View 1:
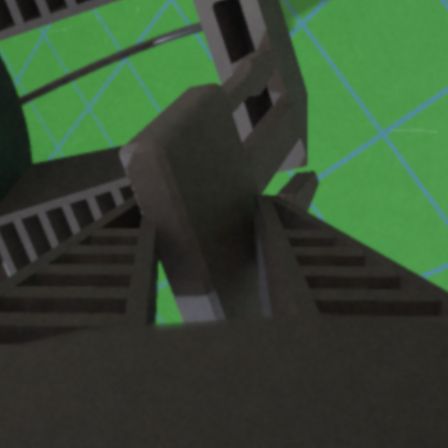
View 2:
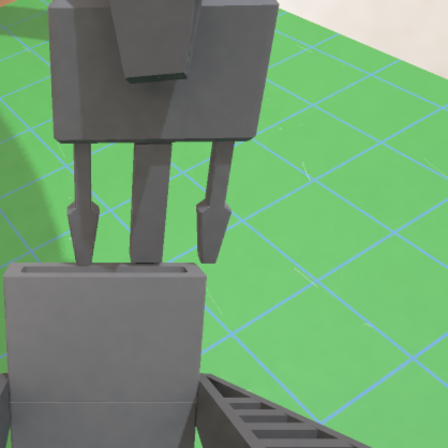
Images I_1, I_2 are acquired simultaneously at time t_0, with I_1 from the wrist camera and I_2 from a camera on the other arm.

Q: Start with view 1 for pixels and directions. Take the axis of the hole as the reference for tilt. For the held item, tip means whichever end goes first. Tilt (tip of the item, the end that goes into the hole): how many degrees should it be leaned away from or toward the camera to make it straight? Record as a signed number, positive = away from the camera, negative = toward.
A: 6°
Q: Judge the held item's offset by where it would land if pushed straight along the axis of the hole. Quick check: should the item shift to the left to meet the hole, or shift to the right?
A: It should shift to the left.
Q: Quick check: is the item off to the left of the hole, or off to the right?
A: It's off to the right.
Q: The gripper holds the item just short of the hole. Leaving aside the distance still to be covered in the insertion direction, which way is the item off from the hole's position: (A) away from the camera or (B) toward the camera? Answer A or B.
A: A
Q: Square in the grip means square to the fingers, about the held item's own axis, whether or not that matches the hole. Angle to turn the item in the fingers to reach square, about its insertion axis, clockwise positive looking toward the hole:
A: +21°
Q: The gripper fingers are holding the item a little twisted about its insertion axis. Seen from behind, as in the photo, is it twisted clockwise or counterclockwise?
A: Counterclockwise
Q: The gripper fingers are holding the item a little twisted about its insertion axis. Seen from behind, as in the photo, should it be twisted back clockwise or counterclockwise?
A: Clockwise
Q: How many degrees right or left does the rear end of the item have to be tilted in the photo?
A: 16° right.
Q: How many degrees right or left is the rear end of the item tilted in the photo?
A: 16° left.
